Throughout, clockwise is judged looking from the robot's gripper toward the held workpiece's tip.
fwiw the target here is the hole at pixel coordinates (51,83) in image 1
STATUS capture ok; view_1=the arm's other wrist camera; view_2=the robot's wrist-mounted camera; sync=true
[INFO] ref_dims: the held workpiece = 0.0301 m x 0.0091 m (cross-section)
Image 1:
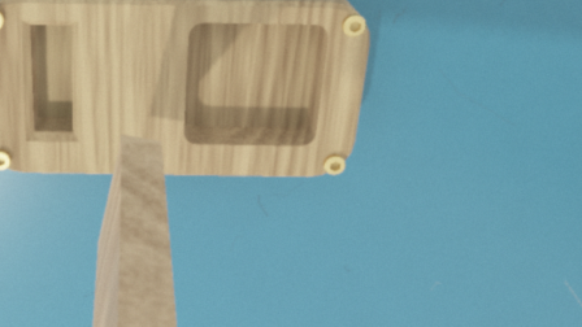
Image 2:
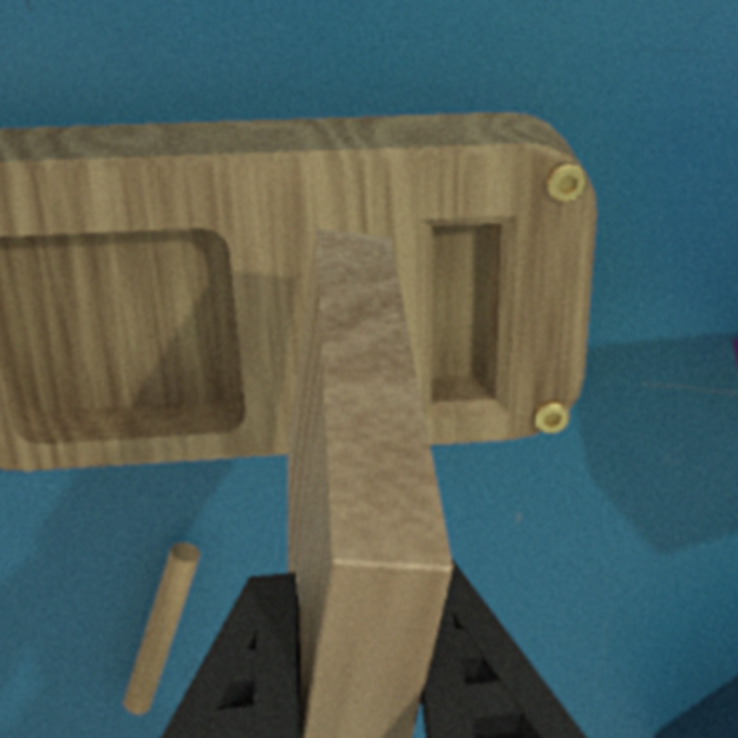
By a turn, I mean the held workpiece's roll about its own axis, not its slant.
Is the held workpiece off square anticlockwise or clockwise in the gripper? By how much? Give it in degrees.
11° clockwise
